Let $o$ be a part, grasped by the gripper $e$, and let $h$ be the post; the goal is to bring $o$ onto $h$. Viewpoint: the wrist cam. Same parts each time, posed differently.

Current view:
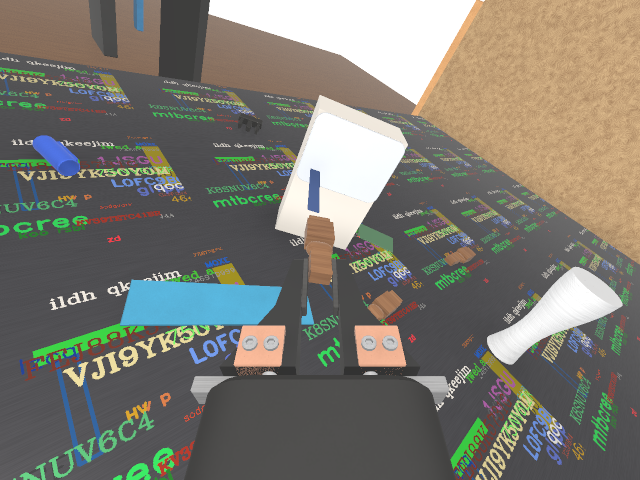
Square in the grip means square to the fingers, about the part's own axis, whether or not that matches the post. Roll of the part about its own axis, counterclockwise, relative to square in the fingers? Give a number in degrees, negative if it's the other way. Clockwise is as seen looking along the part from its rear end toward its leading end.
-12.2

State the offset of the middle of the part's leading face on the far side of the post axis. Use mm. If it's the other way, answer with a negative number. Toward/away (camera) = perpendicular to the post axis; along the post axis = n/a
+1.5

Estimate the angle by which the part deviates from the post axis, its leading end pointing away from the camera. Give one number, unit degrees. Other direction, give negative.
+7.5

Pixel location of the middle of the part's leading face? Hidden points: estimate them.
(318, 220)

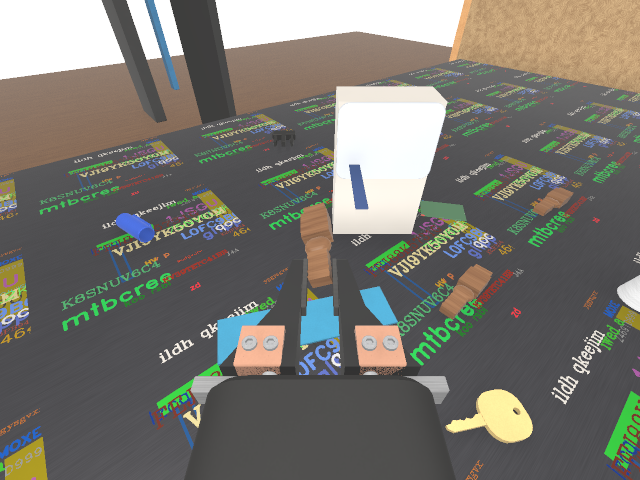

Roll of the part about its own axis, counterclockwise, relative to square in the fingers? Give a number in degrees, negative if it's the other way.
+16.8

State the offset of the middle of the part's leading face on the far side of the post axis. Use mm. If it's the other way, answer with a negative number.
-3.3

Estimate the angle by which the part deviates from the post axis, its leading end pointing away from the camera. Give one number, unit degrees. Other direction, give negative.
-3.2

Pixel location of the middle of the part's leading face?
(314, 208)

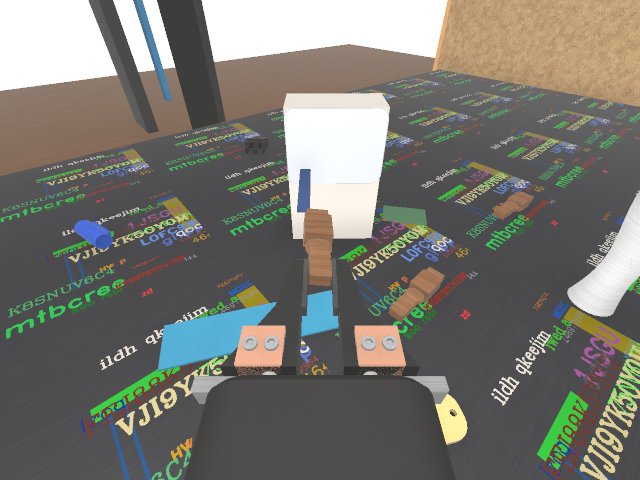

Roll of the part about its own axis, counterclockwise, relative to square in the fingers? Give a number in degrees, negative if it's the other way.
-7.6

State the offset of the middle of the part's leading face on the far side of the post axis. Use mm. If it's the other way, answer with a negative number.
+0.7

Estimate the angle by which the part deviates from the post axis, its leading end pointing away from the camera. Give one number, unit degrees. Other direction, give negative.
-0.1

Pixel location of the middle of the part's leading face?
(316, 213)

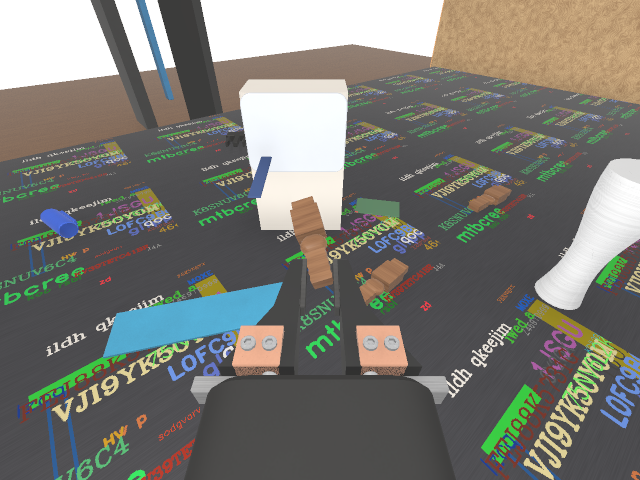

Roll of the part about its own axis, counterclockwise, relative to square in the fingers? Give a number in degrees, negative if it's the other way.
+12.6

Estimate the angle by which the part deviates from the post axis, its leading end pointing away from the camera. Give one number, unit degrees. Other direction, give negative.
-9.3

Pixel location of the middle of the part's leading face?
(302, 202)
